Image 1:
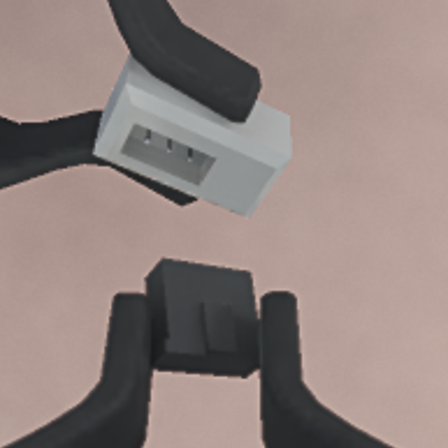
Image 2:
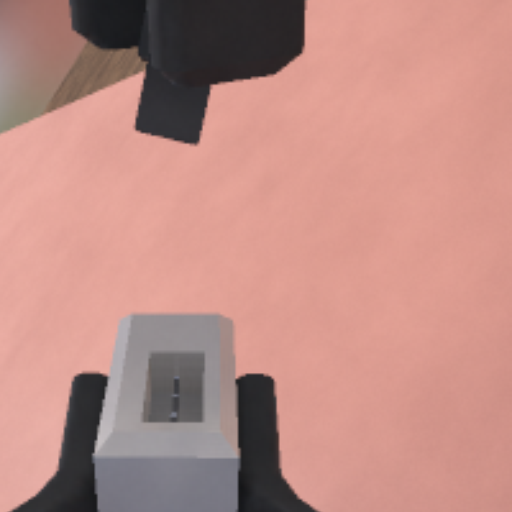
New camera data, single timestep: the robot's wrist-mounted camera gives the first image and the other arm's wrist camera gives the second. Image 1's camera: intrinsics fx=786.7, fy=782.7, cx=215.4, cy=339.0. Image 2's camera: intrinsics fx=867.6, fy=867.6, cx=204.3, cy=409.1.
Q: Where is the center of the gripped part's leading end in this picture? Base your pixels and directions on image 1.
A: (198, 273)

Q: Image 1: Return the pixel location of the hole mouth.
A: (168, 155)

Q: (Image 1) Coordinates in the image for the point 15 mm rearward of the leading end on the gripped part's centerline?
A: (208, 361)

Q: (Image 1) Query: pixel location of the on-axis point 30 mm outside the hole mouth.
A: (154, 270)

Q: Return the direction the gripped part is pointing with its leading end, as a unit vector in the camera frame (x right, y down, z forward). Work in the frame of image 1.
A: [-0.11, -0.91, 0.39]

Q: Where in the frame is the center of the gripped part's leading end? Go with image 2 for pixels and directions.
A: (167, 137)

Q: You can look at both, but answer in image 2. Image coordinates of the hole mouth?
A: (174, 385)

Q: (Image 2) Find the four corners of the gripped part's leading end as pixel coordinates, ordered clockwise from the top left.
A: (133, 130), (141, 129), (196, 142), (198, 146)

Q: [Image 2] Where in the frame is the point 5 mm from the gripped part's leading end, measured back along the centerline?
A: (177, 89)

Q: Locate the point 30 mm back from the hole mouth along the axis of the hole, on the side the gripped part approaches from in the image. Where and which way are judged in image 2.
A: (170, 136)

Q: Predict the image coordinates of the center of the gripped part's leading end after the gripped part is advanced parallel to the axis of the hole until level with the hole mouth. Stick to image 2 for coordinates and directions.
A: (172, 355)

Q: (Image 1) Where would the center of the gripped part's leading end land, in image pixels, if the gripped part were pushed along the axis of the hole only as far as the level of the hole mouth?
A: (205, 168)

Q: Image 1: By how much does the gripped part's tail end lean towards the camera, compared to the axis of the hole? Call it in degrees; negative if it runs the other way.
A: -17.6

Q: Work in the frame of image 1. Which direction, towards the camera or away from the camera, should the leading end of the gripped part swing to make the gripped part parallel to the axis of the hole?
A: away

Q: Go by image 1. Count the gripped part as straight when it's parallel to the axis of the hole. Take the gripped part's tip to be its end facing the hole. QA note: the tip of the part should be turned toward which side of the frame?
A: Right

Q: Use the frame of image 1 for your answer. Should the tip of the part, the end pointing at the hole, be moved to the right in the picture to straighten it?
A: Yes

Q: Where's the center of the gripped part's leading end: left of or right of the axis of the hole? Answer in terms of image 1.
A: right

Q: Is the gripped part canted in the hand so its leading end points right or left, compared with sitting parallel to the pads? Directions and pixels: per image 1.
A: left

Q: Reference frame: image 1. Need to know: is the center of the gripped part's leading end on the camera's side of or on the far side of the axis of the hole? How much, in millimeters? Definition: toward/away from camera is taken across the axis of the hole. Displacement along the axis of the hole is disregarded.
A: far side, 1.9 mm

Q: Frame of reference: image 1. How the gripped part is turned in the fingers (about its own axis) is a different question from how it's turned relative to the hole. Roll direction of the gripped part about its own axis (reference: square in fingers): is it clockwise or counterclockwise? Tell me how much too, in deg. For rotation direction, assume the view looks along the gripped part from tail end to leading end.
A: clockwise, 29.0°

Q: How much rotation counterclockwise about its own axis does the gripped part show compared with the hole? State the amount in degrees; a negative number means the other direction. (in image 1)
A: -0.3

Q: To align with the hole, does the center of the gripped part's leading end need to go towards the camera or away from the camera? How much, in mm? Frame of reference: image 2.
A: towards, 7.1 mm
